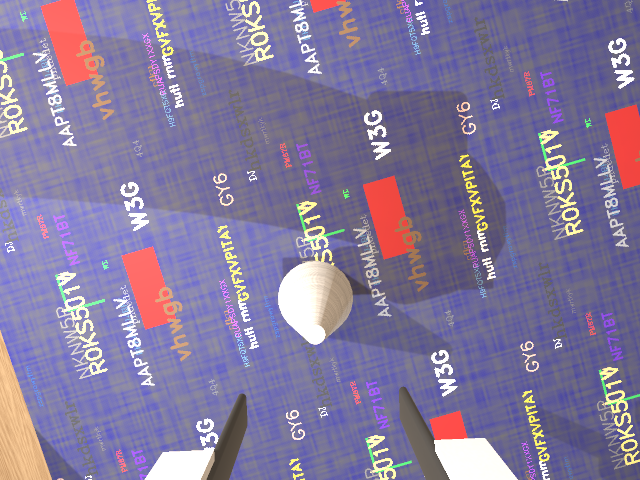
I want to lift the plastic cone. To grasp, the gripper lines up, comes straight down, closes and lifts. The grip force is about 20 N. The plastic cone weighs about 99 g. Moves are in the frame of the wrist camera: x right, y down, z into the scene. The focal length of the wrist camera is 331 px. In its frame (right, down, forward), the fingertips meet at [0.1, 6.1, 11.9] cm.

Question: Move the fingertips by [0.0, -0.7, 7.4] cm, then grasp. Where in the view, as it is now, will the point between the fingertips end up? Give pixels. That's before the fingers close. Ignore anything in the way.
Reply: [322, 331]

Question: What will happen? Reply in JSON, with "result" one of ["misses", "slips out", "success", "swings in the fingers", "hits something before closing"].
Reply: {"result": "success"}
